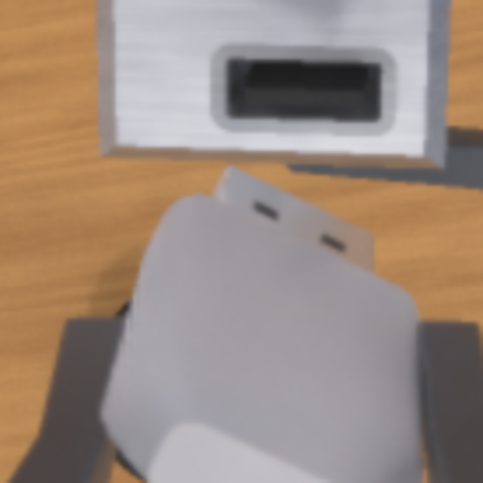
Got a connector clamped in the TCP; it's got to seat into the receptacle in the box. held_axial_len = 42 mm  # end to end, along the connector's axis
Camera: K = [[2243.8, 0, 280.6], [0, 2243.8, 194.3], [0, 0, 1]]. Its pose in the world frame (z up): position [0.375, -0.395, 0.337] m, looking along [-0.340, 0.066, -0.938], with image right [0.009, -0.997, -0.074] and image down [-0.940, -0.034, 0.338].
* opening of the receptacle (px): (303, 90)
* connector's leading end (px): (288, 224)
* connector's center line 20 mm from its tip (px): (275, 336)
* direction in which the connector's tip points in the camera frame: [0.05, -0.35, 0.94]
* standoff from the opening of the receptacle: 18.1 mm
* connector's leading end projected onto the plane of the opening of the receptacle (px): (304, 142)
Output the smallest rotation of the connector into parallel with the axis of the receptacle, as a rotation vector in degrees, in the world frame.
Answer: [-2, 0, 0]
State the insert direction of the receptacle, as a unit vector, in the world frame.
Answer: [0.01, 0.00, -1.00]
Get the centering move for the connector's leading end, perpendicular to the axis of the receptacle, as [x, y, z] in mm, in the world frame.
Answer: [4.4, 0.2, 0.1]
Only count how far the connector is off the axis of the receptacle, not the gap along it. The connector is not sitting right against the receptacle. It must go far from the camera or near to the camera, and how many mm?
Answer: Near to the camera, by 4.3 mm.
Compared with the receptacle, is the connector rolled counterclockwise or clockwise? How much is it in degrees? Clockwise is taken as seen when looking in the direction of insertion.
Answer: 26° clockwise
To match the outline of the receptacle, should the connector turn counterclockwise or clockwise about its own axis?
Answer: counterclockwise
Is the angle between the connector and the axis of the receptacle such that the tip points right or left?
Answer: left
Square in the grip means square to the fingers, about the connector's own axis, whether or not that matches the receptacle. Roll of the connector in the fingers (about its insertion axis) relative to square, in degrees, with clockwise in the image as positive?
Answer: 26°
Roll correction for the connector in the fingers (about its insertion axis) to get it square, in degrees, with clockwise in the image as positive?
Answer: -26°
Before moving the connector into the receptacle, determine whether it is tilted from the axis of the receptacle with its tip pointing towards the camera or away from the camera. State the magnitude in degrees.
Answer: 0°
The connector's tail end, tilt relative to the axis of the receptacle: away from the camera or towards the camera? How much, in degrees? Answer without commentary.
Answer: 0°
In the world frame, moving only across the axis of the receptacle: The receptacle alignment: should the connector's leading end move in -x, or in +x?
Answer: +x
